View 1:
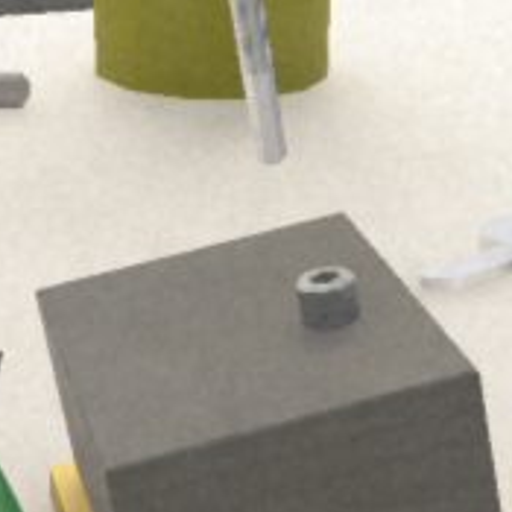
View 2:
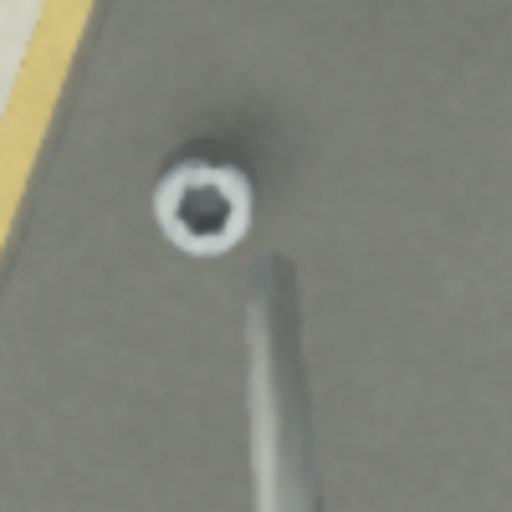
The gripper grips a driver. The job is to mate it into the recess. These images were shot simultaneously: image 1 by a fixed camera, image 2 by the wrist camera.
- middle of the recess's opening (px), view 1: (323,277)
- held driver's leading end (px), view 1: (272,159)
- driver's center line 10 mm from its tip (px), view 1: (257,68)
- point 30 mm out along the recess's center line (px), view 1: (274,4)
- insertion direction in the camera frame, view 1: [0.17, 0.92, 0.36]
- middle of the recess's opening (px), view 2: (204,211)
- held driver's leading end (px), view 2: (272,276)
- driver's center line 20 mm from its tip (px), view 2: (278,374)
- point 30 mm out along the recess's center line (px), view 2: (184,393)
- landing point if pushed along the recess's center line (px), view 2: (276,191)
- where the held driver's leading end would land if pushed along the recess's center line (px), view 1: (297,294)

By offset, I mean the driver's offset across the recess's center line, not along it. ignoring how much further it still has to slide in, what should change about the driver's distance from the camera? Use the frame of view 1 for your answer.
make it farther

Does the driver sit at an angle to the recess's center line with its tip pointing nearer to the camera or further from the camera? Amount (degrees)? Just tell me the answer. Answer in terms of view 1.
5.4° further

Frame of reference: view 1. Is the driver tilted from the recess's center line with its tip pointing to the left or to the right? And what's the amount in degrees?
1.0° left

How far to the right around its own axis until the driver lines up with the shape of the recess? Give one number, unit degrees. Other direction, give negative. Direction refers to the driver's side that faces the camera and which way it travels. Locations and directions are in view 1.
-23.1

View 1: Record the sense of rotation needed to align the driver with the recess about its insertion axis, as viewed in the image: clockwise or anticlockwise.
clockwise
